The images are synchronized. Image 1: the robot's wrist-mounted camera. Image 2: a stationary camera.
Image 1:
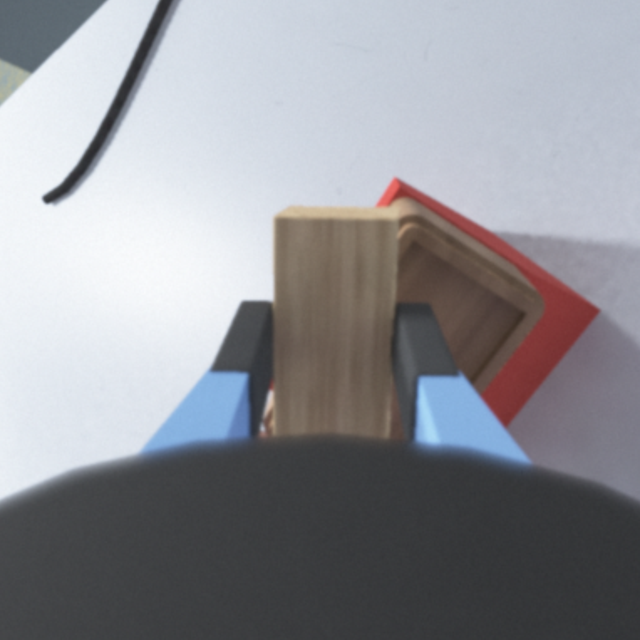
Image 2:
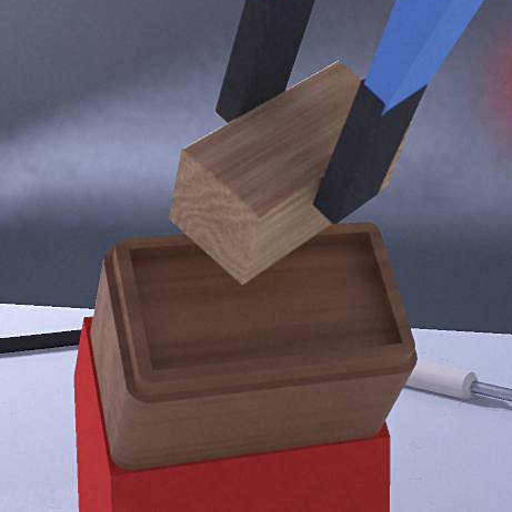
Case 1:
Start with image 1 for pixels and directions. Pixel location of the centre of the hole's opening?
(398, 376)
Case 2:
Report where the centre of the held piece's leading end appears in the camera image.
(341, 318)
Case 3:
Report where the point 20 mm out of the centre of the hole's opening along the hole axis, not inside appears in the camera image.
(403, 406)
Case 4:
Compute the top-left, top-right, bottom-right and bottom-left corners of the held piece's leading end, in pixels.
(290, 205), (399, 207), (389, 424), (289, 418)
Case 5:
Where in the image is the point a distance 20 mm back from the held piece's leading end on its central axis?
(333, 340)
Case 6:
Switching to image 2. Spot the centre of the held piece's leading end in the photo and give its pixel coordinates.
(282, 201)
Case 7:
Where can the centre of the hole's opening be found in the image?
(267, 296)
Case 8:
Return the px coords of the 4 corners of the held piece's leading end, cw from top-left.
(168, 219), (318, 127), (388, 185), (242, 285)
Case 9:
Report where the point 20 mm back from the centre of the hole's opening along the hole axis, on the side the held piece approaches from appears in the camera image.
(285, 247)
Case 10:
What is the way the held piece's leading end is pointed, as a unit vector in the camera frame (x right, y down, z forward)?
[-0.28, 0.64, 0.71]
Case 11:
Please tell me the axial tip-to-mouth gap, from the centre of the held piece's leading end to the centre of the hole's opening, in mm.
8 mm
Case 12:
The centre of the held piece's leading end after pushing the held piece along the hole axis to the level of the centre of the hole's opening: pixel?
(275, 222)
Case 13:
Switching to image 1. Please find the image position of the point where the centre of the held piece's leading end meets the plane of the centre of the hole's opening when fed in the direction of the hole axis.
(342, 309)
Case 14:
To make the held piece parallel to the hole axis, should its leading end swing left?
Yes
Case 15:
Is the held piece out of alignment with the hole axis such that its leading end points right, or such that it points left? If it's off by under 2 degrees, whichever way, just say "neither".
Right
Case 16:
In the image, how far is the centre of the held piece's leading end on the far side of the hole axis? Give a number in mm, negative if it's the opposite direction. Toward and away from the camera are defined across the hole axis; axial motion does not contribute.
-17
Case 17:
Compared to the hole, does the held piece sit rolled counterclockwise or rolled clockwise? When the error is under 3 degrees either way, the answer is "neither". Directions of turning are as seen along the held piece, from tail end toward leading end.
Counterclockwise
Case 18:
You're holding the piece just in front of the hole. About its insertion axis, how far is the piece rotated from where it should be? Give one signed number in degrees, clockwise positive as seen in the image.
-32°
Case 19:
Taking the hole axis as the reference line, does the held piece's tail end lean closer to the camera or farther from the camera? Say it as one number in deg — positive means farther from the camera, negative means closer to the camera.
-2
